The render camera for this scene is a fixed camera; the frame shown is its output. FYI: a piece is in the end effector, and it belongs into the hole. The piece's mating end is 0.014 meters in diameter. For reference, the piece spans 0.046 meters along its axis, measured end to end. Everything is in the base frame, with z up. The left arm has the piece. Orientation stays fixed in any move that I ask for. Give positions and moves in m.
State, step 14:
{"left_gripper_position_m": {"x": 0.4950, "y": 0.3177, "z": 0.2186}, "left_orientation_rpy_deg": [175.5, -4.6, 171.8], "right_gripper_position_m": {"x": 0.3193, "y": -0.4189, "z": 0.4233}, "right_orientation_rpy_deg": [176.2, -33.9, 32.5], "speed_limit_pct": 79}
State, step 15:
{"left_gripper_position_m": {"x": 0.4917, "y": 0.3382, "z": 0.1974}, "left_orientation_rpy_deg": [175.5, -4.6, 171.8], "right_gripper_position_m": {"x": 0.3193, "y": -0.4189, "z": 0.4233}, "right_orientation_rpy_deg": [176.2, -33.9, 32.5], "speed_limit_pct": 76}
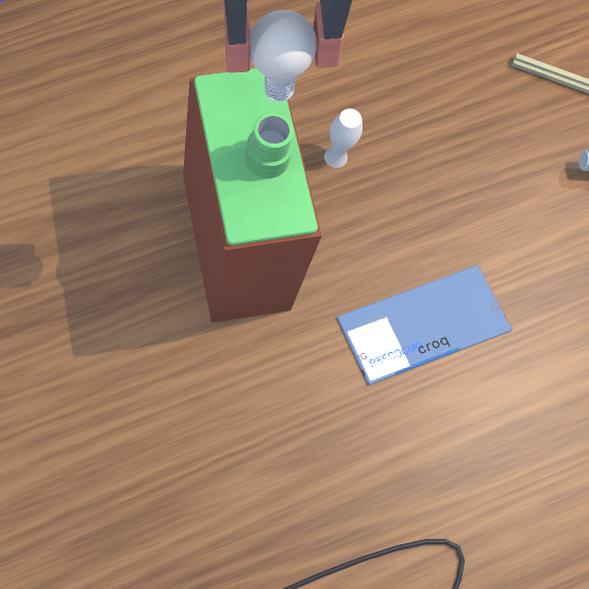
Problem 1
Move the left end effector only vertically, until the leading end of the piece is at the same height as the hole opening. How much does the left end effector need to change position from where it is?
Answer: {"x": 0.0000, "y": 0.0000, "z": -0.0275}

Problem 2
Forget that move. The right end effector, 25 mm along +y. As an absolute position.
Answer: {"x": 0.3193, "y": -0.3939, "z": 0.4233}
